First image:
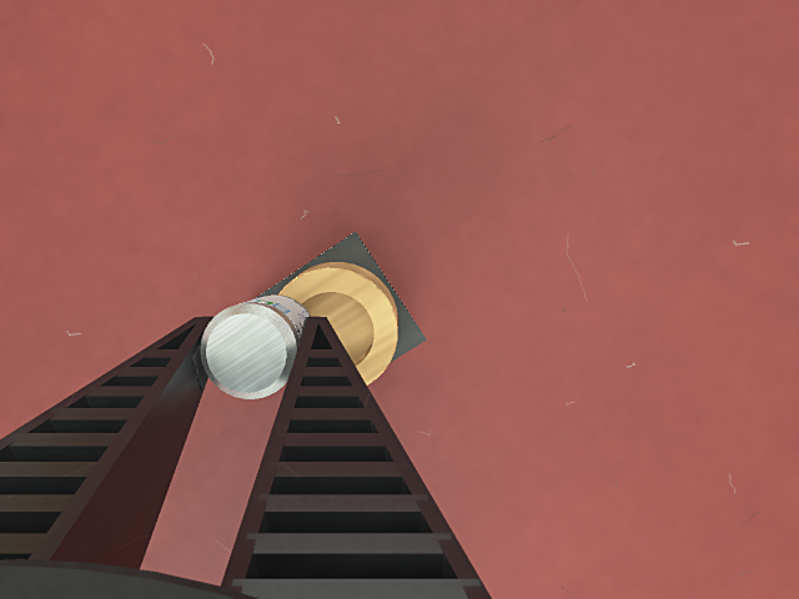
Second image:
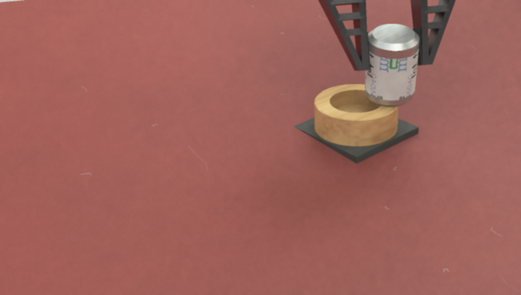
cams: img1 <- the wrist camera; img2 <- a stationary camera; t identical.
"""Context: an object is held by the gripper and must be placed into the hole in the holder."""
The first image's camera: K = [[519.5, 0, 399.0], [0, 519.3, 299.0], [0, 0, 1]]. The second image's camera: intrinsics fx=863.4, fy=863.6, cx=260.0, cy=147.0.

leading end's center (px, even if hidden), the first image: (278, 332)
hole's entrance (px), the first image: (332, 333)
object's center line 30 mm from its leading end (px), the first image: (247, 352)
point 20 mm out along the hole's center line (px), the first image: (321, 355)
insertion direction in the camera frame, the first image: [0.01, -0.21, 0.98]
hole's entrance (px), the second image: (356, 101)
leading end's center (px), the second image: (389, 95)
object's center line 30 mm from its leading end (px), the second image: (393, 35)
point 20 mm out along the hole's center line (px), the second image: (357, 58)
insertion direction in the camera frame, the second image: [0.04, 0.88, 0.48]
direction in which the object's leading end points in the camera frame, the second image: [0.03, 0.81, 0.58]
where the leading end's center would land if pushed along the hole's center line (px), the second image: (389, 98)
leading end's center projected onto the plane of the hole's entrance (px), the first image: (279, 331)

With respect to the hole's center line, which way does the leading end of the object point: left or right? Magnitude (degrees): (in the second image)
left, 1 deg

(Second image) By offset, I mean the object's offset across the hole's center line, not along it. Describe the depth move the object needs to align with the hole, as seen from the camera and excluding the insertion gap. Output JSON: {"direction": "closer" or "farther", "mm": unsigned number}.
{"direction": "closer", "mm": 3}

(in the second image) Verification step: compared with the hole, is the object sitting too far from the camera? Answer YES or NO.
YES

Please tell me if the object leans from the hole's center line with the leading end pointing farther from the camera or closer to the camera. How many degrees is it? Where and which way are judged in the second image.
farther, 7 deg

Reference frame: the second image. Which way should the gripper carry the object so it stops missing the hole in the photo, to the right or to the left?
It should carry it to the left.

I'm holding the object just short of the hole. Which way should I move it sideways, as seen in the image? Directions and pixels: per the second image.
Left.
